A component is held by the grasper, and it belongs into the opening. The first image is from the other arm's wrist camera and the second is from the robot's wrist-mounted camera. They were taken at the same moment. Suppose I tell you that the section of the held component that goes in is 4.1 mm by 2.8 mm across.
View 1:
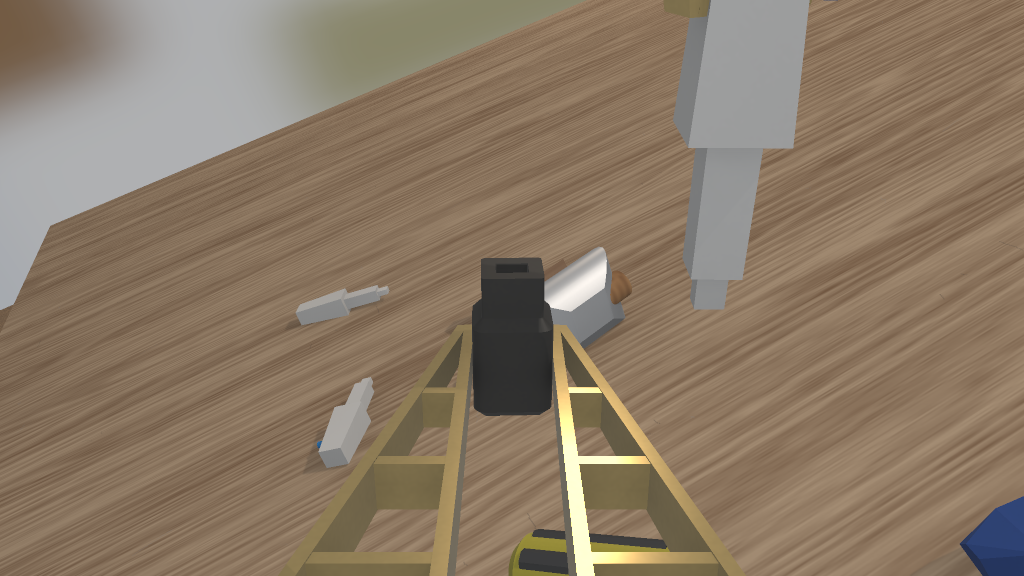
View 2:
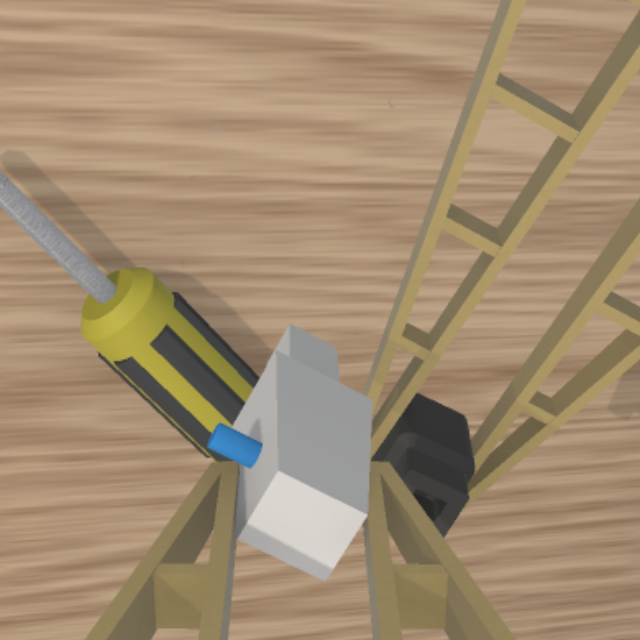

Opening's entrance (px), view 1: (512, 267)
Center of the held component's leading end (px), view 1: (706, 304)
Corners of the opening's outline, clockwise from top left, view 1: (496, 263), (527, 263), (528, 272), (496, 272)
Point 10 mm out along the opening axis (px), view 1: (512, 205)
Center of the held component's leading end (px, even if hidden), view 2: (301, 341)
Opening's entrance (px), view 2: (426, 505)
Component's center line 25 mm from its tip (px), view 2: (301, 415)
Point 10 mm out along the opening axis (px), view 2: (429, 544)
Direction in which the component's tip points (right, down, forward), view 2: [0.01, -0.39, 0.92]
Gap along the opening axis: 0.3 mm
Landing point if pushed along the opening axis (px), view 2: (301, 340)
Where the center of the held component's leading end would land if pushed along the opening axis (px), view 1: (706, 306)

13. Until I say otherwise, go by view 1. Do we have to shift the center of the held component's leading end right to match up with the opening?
No

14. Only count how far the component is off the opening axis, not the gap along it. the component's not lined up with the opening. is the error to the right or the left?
to the right

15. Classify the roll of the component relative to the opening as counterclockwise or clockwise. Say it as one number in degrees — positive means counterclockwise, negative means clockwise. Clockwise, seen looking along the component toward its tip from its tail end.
-2

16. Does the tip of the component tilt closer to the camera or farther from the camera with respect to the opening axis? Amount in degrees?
4 degrees farther

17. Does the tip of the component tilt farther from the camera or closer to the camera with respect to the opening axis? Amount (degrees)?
4 degrees farther

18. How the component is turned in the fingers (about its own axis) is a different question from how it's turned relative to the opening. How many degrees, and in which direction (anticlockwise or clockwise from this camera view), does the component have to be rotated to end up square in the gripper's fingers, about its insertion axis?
29°, anticlockwise

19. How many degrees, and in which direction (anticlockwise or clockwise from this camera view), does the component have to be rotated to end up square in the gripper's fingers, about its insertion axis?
29°, anticlockwise

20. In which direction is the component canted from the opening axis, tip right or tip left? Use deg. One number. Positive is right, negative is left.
-1

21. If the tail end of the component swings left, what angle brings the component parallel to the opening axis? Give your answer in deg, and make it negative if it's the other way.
1

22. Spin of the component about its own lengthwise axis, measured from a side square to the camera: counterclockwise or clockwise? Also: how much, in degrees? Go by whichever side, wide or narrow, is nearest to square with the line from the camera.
15 degrees counterclockwise

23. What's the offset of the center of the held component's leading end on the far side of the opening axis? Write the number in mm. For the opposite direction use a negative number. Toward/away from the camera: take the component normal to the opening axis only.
-9.9

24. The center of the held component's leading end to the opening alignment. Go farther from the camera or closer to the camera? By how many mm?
9.9 mm farther

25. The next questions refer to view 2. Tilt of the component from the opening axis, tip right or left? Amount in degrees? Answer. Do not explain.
2 degrees left

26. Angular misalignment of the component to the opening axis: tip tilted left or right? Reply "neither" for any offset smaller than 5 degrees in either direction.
neither

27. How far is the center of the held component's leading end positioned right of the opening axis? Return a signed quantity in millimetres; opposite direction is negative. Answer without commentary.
-16.1

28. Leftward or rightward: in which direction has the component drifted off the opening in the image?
Leftward
